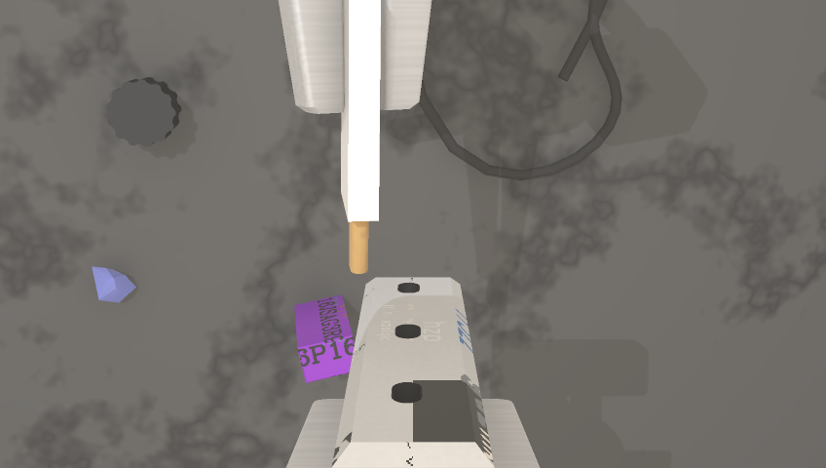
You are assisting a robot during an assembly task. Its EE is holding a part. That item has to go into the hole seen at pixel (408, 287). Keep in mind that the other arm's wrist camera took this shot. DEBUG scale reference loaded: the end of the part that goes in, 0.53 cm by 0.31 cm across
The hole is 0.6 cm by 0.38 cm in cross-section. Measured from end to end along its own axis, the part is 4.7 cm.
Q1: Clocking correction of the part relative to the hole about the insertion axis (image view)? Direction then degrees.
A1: CW 9 deg
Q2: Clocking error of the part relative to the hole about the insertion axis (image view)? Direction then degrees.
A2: CCW 9 deg
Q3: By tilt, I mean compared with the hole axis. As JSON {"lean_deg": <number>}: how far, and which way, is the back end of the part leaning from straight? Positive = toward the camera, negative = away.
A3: {"lean_deg": 8}
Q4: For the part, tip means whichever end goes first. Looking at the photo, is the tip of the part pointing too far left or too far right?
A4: It's pointing too far left.
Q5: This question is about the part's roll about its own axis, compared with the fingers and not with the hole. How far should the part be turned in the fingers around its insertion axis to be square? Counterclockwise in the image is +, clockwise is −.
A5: 21°
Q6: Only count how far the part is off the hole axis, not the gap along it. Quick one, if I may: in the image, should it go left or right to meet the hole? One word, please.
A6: right
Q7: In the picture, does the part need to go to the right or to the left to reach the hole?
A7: It needs to go to the right.
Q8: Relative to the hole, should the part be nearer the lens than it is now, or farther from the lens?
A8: Nearer
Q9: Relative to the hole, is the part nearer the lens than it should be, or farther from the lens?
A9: Farther
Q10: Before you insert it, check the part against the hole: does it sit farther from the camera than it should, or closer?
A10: Farther
